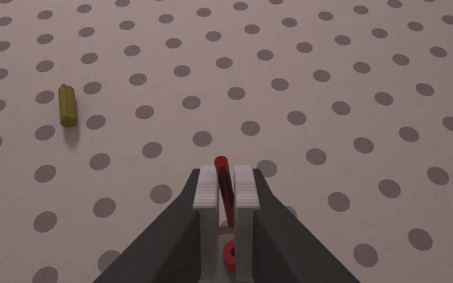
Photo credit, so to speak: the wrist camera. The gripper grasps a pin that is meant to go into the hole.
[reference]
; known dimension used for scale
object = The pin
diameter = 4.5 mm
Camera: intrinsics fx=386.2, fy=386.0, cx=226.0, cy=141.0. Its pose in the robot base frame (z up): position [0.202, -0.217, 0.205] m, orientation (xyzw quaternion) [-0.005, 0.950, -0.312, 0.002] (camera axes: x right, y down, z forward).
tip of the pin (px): [233, 223]
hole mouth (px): [236, 252]
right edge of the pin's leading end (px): [238, 223]
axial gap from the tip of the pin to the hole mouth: 33.7 mm
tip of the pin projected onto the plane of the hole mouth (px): [232, 252]

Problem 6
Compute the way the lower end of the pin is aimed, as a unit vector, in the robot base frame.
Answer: [-0.10, 0.03, -0.99]

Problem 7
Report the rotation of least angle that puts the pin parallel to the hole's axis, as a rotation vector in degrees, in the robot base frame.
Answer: [-2, -6, 0]

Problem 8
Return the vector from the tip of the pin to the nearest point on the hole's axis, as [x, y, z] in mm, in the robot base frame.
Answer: [-1.9, -0.2, 0.0]

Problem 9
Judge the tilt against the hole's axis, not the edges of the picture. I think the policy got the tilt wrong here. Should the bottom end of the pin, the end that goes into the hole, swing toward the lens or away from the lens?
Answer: away

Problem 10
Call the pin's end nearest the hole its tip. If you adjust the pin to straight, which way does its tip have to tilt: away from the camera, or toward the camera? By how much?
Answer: Away from the camera, 2 degrees

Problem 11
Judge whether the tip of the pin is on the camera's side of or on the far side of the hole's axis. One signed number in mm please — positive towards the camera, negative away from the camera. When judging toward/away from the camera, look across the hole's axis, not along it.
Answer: 0.3

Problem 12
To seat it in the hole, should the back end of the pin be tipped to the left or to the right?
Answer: right

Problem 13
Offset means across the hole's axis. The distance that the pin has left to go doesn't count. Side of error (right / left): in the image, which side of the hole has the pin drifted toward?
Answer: Left

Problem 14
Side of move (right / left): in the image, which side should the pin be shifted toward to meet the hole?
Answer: Right

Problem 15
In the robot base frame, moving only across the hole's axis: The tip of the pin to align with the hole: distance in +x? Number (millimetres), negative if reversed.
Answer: -1.9
